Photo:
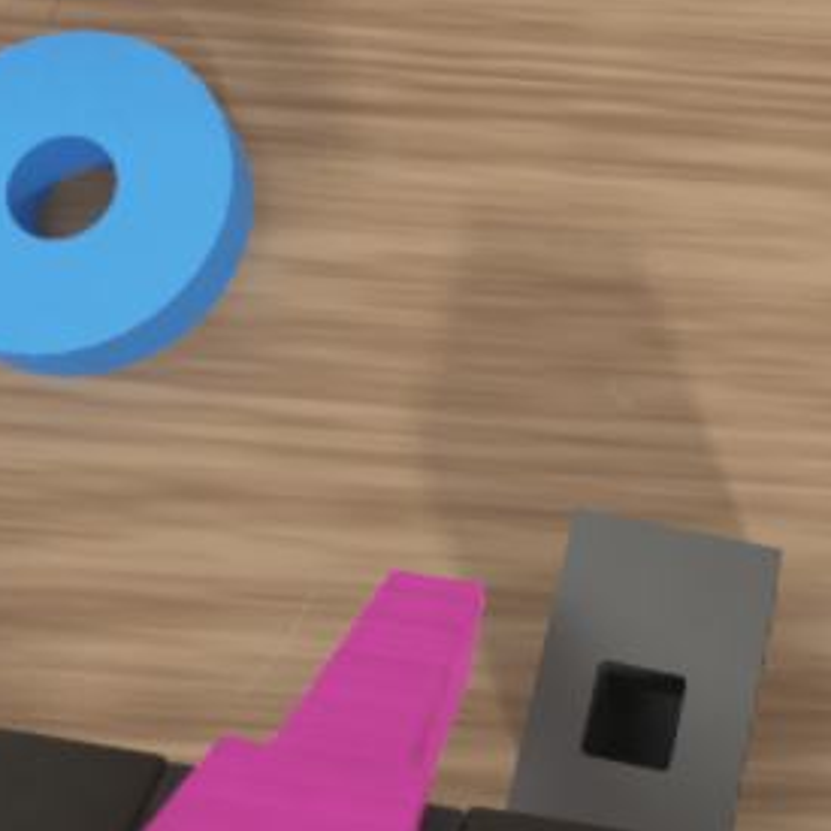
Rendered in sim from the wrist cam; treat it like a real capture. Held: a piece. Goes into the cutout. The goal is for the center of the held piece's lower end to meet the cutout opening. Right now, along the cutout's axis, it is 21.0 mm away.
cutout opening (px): [633, 715]
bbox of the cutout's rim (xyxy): [578, 658, 688, 773]
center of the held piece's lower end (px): [428, 627]

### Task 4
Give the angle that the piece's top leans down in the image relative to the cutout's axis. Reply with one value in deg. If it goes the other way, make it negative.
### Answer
+18

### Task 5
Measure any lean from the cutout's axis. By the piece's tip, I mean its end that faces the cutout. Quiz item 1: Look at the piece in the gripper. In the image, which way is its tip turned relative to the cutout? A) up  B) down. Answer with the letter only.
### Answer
A
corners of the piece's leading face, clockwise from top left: [389, 569], [486, 585], [467, 685], [369, 669]

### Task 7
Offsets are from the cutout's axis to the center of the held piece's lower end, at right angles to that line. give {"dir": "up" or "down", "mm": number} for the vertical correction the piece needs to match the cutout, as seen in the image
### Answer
{"dir": "down", "mm": 5.0}

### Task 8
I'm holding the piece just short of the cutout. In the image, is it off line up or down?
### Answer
up
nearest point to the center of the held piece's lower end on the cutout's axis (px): [621, 695]

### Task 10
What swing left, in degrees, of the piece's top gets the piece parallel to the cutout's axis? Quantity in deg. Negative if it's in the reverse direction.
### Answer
+3

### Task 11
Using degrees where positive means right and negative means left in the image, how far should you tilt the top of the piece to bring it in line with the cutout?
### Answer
-3°
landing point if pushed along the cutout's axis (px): [462, 654]
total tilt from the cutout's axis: 18°
